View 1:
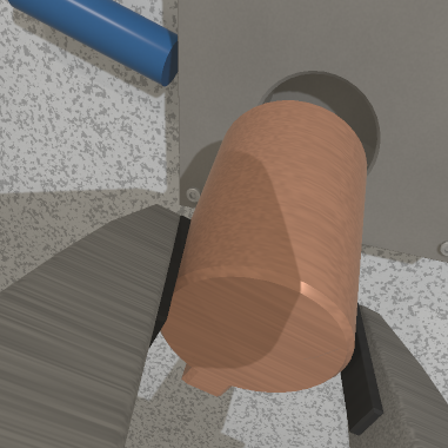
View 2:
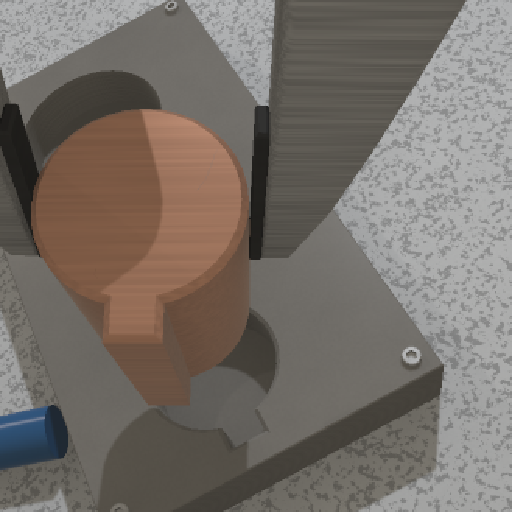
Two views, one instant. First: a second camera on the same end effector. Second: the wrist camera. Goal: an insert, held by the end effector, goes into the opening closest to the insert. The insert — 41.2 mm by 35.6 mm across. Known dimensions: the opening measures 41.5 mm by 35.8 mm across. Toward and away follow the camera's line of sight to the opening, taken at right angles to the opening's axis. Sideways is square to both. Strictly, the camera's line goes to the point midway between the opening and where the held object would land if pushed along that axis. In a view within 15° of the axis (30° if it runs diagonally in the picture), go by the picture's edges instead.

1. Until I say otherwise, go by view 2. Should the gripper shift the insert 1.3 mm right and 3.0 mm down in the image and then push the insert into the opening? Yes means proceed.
No. Tilt the insert's tail end 11° left and 8° up in the image, pivoting on its leading end. Turn it 27° counterclockwise, as seen from its tail end. Then make that move, and guide it straight in.
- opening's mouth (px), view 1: (313, 139)
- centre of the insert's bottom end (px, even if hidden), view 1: (292, 166)
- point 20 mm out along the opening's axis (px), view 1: (298, 165)
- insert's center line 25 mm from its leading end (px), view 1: (276, 235)
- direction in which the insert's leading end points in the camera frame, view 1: [0.18, -0.73, 0.66]
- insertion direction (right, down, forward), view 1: [0.28, -0.55, 0.79]
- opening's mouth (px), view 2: (209, 363)
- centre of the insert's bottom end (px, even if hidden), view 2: (172, 305)
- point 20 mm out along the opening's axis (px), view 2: (188, 332)
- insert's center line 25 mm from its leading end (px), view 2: (159, 265)
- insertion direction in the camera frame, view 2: [0.25, 0.43, 0.87]
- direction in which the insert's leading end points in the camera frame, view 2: [0.05, 0.30, 0.95]
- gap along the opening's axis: 28.4 mm
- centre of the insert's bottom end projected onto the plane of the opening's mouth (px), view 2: (204, 353)
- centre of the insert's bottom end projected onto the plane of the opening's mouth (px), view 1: (315, 128)
